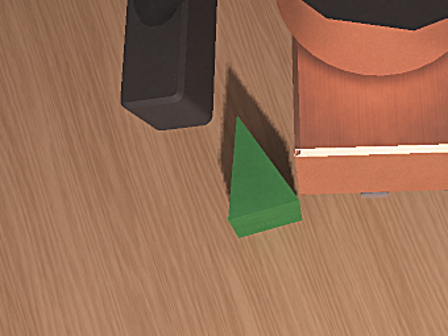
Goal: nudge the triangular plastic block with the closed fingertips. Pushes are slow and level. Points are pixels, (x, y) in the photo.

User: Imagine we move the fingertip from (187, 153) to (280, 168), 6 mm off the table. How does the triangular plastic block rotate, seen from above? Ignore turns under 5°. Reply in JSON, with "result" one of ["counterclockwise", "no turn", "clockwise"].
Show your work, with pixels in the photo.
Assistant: In the photo, it goes mostly right.
The center of mass is at (258, 189). Projected to the push's height, it's at (261, 197).
The push's line passes above the center of mass.
Pushing right, above the center of mass, turns it clockwise.
Answer: {"result": "clockwise"}
